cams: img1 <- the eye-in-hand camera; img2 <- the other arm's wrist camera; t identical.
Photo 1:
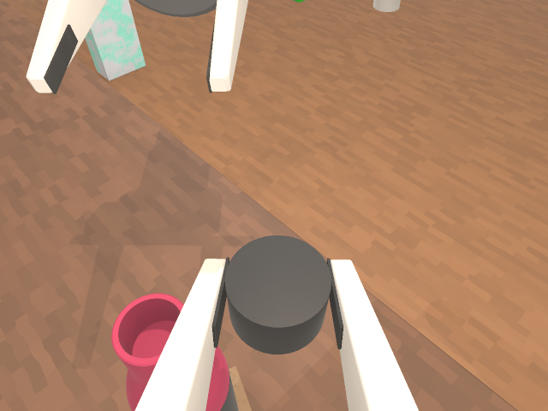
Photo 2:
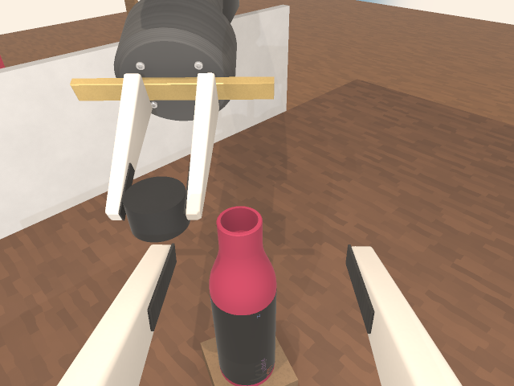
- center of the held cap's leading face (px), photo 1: (277, 307)
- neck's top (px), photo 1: (150, 326)
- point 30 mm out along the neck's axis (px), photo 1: (124, 278)
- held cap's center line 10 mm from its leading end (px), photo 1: (277, 292)
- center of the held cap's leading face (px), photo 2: (161, 222)
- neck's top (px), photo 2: (239, 219)
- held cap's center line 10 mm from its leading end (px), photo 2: (157, 207)
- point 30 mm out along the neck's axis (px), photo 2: (236, 173)
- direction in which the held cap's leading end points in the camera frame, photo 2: [0.03, 0.80, 0.60]
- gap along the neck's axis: 3.2 mm
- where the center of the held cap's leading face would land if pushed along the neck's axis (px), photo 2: (162, 226)
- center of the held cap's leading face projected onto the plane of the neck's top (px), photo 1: (277, 312)
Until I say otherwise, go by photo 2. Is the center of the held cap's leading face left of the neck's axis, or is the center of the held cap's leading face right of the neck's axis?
left
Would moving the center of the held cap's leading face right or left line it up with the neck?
right
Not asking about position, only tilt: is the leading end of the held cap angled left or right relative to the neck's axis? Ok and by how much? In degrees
1° right
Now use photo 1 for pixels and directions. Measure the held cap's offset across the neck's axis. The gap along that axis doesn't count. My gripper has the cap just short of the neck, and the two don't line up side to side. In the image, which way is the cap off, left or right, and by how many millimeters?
Right, 40.5 mm
